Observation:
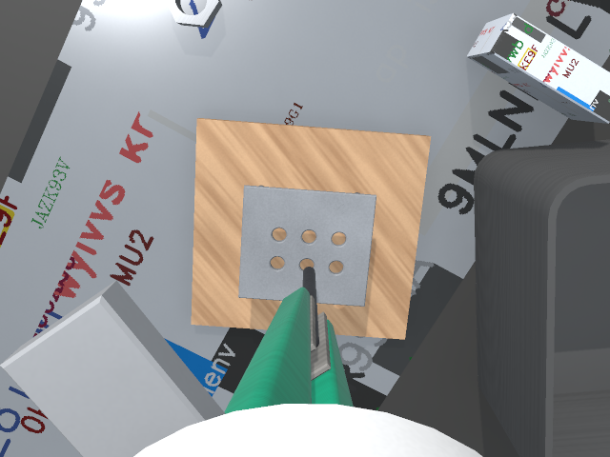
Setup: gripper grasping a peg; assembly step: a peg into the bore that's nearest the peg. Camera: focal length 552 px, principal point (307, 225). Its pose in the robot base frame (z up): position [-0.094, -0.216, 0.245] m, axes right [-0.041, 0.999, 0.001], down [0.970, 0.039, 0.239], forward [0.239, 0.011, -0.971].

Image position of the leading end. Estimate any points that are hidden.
(309, 271)
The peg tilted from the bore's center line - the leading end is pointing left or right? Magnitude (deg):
0°
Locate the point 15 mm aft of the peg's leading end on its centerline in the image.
(309, 284)
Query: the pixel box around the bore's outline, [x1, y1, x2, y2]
[299, 259, 313, 272]
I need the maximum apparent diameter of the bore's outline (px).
14
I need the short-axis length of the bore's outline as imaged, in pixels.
13
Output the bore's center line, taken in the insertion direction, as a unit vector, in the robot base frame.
[0.00, 0.00, -1.00]
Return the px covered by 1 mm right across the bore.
2.4
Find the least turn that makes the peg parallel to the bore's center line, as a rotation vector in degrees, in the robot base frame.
[0, 1, 0]
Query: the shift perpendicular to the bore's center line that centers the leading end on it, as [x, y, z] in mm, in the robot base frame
[0.7, -0.8, 0.0]
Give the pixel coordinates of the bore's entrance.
(306, 266)
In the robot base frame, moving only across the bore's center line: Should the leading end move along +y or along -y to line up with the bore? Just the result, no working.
-y
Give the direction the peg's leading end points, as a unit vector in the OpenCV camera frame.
[-0.01, -0.23, 0.97]
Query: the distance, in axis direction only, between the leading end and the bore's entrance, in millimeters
10
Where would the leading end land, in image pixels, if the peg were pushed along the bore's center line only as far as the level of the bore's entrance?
(308, 264)
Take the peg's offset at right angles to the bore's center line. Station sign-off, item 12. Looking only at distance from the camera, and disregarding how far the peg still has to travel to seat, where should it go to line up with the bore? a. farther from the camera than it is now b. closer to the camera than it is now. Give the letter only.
a
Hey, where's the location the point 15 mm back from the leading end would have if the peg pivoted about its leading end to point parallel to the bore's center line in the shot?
(309, 284)
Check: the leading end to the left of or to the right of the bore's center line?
right
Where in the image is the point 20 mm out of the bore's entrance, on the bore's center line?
(306, 282)
